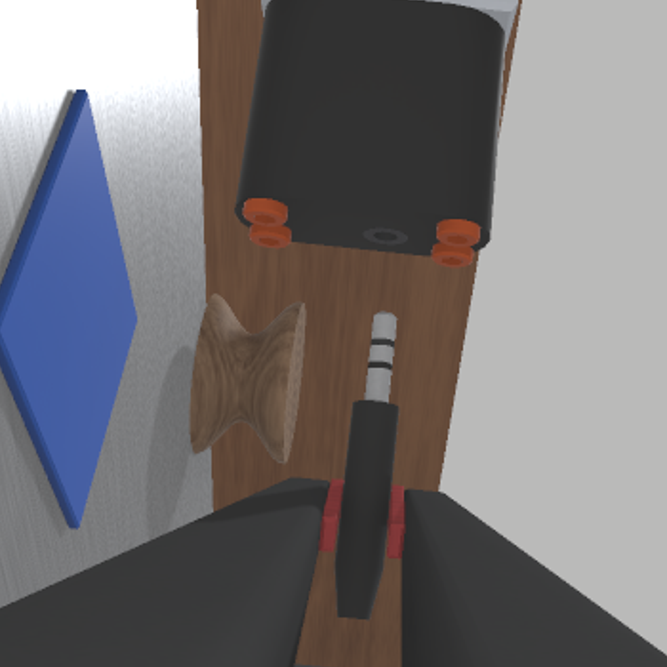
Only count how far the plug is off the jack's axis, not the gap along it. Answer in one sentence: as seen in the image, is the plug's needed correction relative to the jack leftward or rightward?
Its needed correction is leftward.
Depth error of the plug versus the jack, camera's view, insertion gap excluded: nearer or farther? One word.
nearer
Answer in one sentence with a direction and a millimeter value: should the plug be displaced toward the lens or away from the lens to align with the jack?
It should be displaced 6.8 mm away from the lens.
